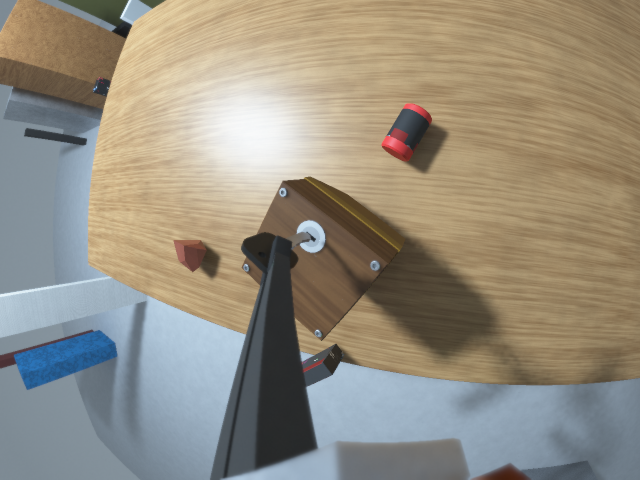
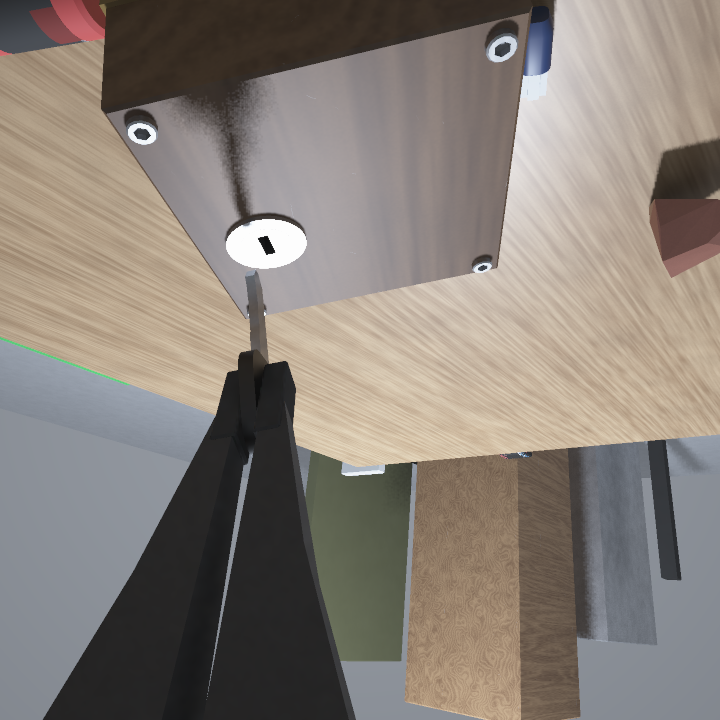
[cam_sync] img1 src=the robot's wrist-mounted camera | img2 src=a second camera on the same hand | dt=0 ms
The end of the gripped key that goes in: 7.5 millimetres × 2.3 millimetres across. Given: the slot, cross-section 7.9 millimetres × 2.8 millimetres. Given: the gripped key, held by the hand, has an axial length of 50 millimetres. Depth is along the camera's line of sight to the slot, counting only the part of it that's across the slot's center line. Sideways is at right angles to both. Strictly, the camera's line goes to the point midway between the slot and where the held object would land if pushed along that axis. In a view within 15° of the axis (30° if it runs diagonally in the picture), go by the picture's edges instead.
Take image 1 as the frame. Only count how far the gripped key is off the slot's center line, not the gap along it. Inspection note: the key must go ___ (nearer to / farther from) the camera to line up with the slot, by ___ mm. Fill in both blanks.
Farther from, 4.0 mm

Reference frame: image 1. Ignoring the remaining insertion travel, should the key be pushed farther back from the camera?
Yes.

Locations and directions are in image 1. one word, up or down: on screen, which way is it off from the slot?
up
